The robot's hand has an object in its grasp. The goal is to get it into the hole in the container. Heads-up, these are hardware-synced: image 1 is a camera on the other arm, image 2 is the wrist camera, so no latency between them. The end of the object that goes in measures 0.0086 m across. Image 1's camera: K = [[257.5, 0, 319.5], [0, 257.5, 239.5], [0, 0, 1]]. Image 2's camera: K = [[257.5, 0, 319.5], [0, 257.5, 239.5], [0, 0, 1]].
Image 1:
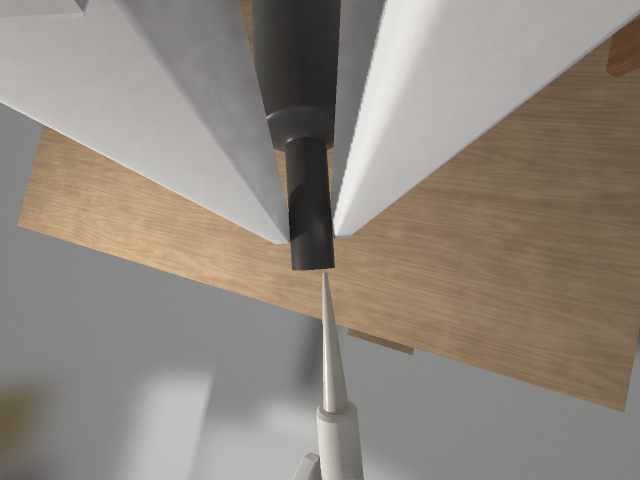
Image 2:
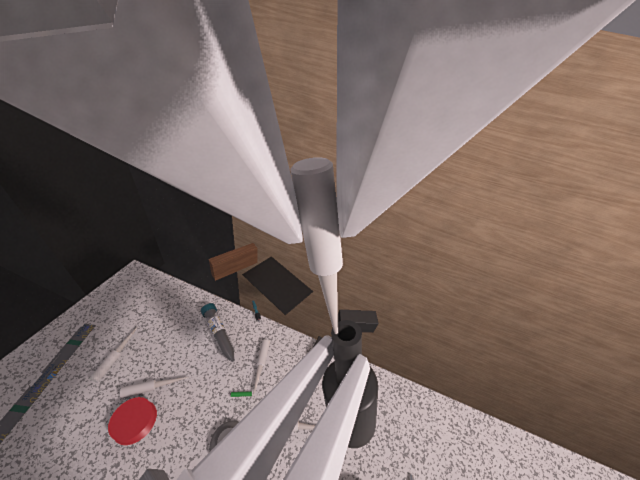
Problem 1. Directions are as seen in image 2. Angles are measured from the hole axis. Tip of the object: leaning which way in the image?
Right
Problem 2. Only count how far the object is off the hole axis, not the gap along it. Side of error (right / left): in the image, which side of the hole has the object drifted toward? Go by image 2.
Left
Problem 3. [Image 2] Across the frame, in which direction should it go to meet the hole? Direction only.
right
